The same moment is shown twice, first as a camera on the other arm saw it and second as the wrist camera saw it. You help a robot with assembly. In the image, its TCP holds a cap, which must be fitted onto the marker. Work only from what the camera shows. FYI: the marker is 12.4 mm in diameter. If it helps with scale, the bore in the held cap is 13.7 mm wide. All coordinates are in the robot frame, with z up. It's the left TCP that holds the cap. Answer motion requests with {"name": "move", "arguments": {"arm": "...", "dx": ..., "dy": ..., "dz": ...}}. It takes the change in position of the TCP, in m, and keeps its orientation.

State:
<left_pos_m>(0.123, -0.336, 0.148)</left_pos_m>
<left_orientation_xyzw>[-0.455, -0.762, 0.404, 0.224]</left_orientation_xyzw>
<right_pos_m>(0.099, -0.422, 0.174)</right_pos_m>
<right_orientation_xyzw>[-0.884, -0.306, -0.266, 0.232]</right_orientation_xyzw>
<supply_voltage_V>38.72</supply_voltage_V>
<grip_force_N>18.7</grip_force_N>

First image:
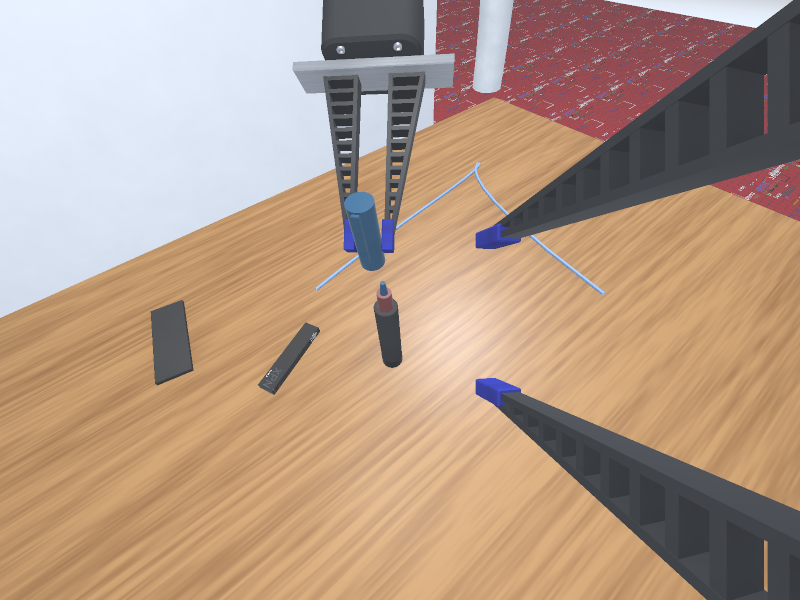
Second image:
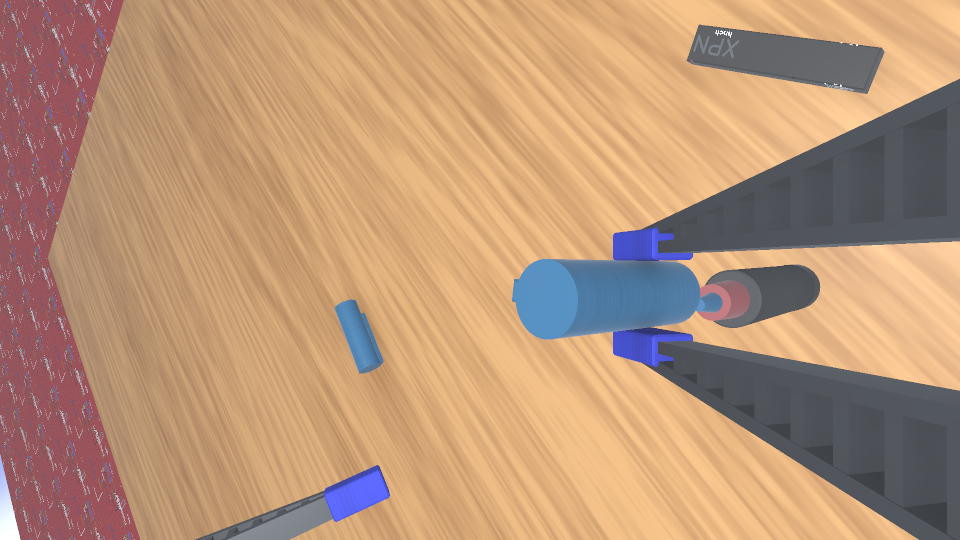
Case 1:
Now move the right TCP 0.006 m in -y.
{"name": "move", "arguments": {"arm": "right", "dx": 0.000, "dy": -0.006, "dz": 0.000}}
